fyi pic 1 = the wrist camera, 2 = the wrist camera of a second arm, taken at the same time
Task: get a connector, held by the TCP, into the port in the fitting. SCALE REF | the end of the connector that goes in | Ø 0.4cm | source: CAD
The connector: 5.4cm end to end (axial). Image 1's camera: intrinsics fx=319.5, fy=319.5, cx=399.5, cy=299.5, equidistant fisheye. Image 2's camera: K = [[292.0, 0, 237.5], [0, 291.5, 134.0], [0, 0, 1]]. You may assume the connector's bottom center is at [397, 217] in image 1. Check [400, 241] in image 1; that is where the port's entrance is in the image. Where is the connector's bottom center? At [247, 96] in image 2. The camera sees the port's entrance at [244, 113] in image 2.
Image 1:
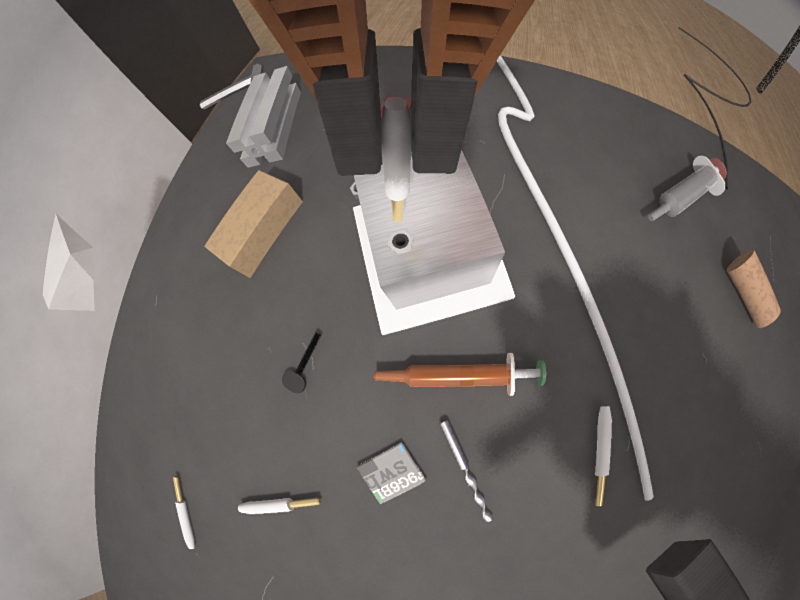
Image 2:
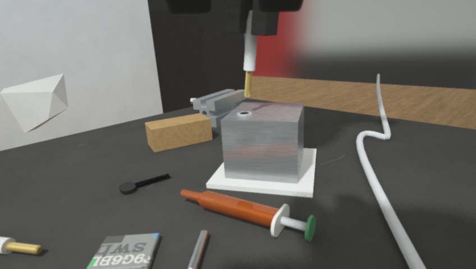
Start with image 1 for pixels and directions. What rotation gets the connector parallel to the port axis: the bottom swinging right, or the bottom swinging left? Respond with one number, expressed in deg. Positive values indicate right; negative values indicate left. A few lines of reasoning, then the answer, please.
Bottom at [397, 217]
50 mm back along its center line: [395, 115]
If it were straight, that would be at [365, 115]
The difference has a component of 28.8 px right
At about 4.52 px/mm, that's 28.8 / 4.52 = 6.4 mm
Its top leans asin(6.4 / 50) = 7° that way, so its bottom points left
=> +7

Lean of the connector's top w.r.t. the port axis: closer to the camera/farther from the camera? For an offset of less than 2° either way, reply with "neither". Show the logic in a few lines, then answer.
Bottom at [397, 217]
50 mm back along its center line: [395, 115]
If it were straight, that would be at [365, 115]
The difference has a component of 6.9 px closer to the camera
At about 2.87 px/mm, that's 6.9 / 2.87 = 2.4 mm
Its top leans asin(2.4 / 50) = 3° that way, so its bottom points farther from the camera
=> closer

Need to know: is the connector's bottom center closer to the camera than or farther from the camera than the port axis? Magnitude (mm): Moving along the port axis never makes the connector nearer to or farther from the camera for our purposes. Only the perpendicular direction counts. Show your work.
Image 1: bottom at [397, 217], port at [400, 241]
Image 2: bottom at [247, 96], port at [244, 113]
Let g be the gap along the axis, d the offset away from image 1's camera, and s the offset to the right in image 1
s ≈ 1.6 mm
In image 1 it looks 8.1 mm out along the axis: 0.43 g + 0.9 d - 0.01 s = 8.1
In image 2 it looks 10.8 mm out along the axis: 0.97 g + 0.23 d - 0.06 s = 10.8
Solving: g = 10.3 mm, d = 4.1 mm
=> farther, 4.1 mm

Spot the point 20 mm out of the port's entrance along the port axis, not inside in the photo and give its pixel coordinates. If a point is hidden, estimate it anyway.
[391, 215]

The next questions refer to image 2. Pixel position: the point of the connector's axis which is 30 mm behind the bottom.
[250, 50]

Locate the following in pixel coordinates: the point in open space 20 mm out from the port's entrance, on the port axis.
[242, 83]

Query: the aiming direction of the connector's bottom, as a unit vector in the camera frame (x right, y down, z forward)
[-0.06, 0.92, 0.38]

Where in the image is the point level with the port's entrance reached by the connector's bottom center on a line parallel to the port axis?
[248, 111]

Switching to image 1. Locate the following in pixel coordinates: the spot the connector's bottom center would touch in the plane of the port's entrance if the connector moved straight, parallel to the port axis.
[401, 230]

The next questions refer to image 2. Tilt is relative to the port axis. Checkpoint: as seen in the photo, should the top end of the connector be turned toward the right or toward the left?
left

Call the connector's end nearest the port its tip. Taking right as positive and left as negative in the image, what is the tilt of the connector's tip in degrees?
-6°
